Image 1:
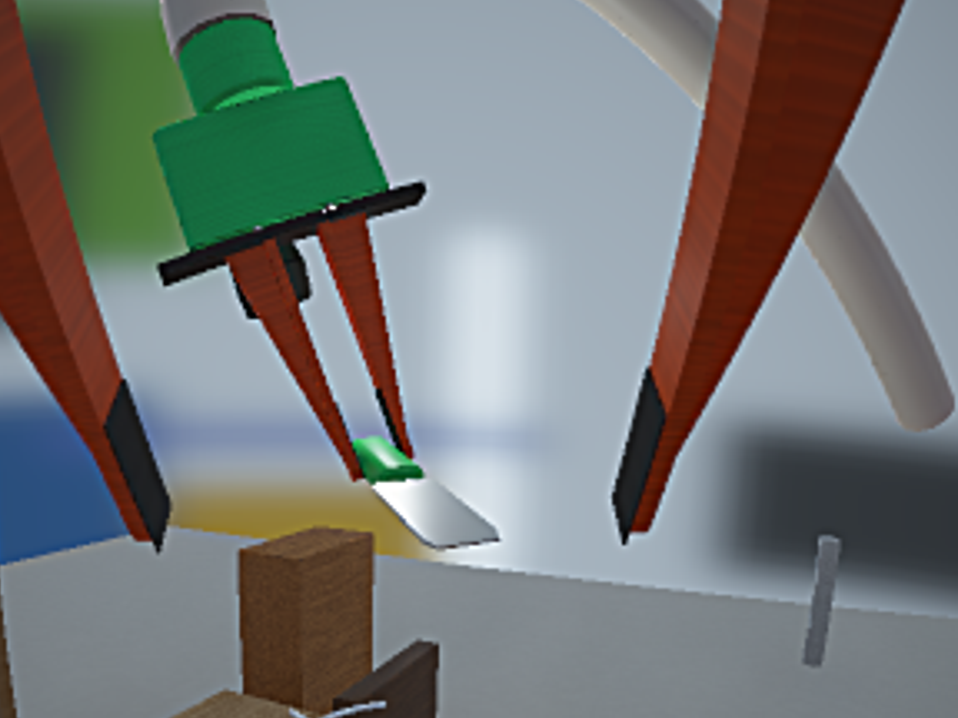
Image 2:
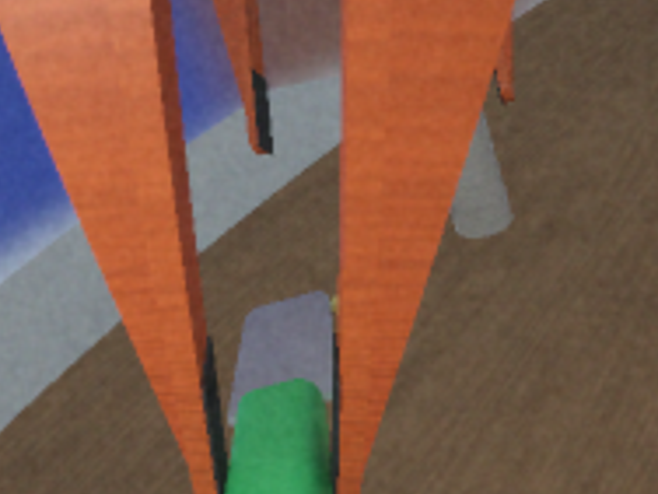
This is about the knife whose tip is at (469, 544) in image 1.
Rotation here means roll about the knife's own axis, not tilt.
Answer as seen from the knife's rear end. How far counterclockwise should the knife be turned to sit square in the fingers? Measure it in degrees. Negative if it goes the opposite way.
-15
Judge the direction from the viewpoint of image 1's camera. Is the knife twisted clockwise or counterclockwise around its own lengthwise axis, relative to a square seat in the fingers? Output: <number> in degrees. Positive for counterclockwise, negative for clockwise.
-15
